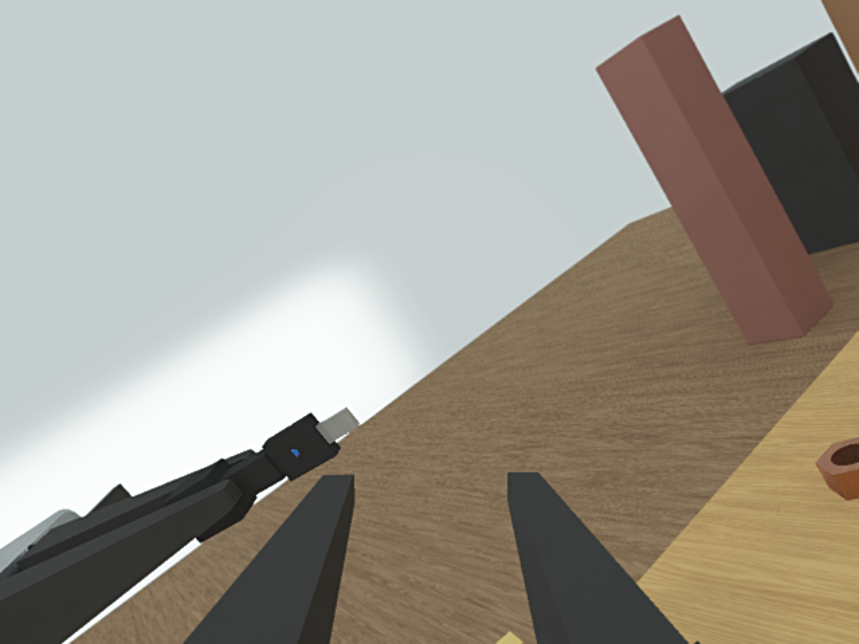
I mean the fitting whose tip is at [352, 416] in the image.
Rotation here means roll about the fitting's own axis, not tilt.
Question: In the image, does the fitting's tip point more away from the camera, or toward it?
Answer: Toward

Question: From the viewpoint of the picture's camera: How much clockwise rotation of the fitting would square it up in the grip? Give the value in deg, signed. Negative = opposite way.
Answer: 0
